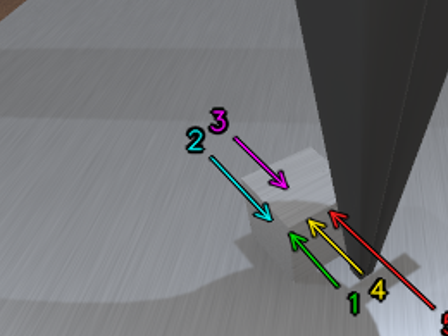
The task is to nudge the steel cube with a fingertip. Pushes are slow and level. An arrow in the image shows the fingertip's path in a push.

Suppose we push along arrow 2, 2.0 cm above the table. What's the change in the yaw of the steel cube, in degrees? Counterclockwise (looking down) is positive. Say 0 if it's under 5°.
32
